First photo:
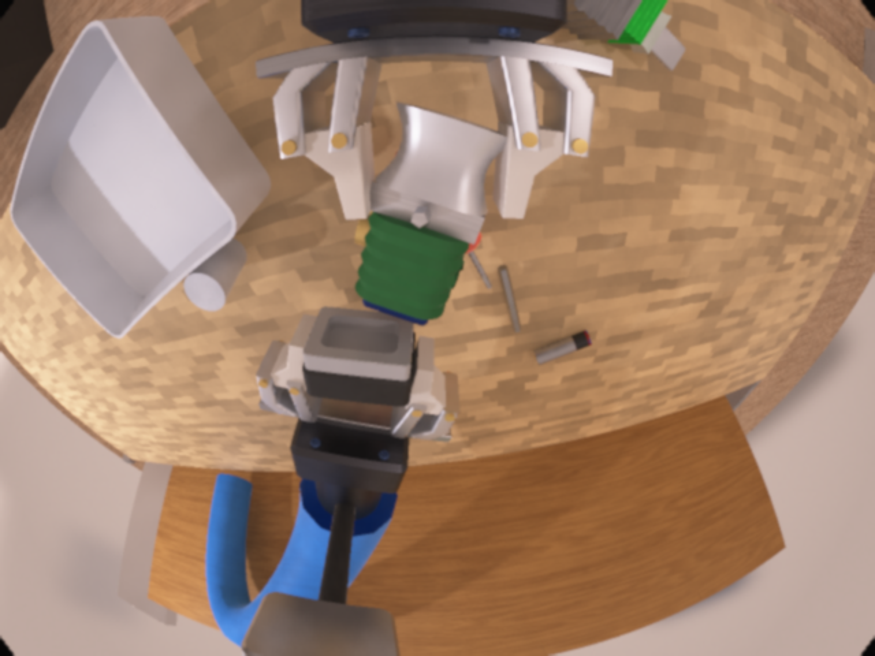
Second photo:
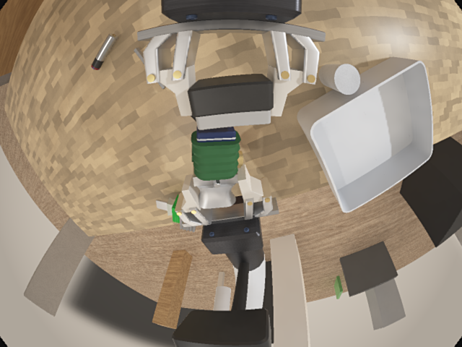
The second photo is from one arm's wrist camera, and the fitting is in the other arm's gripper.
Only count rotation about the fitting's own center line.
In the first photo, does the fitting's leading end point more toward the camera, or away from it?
away

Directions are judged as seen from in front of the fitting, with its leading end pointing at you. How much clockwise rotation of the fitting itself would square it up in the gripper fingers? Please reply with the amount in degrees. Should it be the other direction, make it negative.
10

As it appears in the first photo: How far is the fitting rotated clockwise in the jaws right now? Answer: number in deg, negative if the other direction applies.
10
